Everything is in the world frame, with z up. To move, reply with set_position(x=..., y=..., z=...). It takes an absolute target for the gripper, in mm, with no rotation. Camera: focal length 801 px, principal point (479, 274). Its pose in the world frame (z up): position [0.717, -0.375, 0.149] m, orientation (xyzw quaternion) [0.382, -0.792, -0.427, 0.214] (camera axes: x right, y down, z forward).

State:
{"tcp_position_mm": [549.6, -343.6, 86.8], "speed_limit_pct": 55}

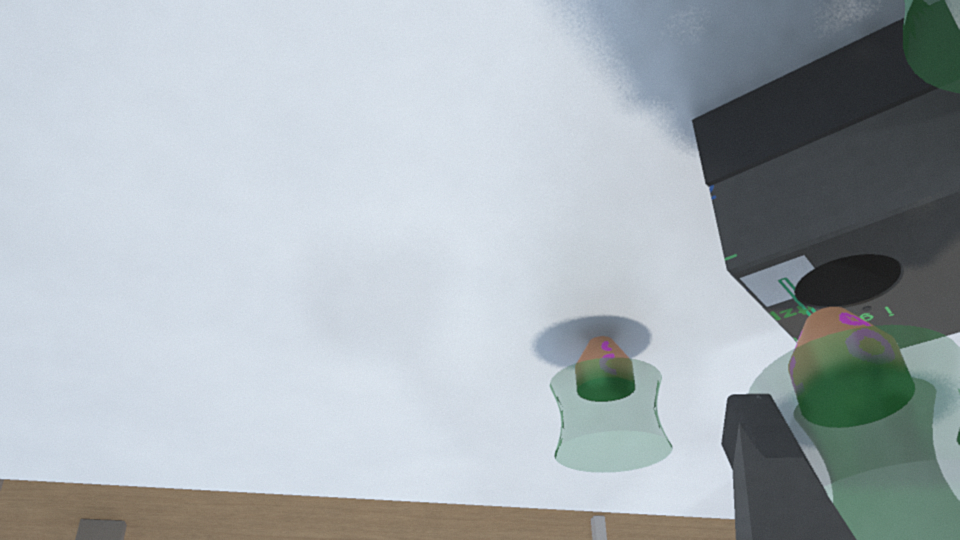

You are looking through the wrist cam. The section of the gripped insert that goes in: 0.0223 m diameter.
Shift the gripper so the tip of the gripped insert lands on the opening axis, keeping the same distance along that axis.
set_position(x=540.0, y=-348.4, z=86.8)
